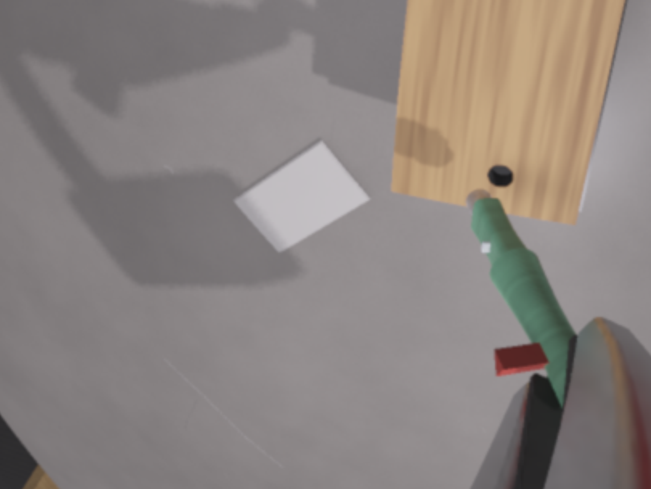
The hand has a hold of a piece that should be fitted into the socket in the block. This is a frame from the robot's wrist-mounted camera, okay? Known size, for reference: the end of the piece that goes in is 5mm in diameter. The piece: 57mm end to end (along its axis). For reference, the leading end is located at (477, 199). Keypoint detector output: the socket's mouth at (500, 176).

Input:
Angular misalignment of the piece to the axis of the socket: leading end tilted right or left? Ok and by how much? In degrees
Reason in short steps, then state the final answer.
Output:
Leading end at (477, 199)
30 mm back along its center line: (532, 301)
If it were straight, that would be at (452, 300)
The difference has a component of 79.2 px right
At about 6.37 px/mm, that's 79.2 / 6.37 = 12.4 mm
Its rear end leans asin(12.4 / 30) = 24° that way, so its leading end points left
=> 24° left
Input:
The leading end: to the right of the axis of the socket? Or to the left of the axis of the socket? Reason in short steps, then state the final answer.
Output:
Leading end at (477, 199), socket at (500, 176)
Gap along the axis ≈ 12.4 mm
Pushed straight in, it lands at (486, 167)
Its miss has a component of 16.0 px left
Scale that way ≈ 4.79 px/mm
Offset = 16.0 / 4.79 = 3.3 mm
=> left
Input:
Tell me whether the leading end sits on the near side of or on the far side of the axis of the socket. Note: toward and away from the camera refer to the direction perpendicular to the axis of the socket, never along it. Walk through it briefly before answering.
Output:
Leading end at (477, 199), socket at (500, 176)
Gap along the axis ≈ 12.4 mm
Pushed straight in, it lands at (486, 167)
Its miss has a component of 4.9 px to the near side
Scale that way ≈ 4.08 px/mm
Offset = 4.9 / 4.08 = 1.2 mm
=> near side
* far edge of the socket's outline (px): (497, 187)
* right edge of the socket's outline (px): (513, 179)
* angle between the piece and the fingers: 27°
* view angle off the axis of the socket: 31°
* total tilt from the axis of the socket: 25°
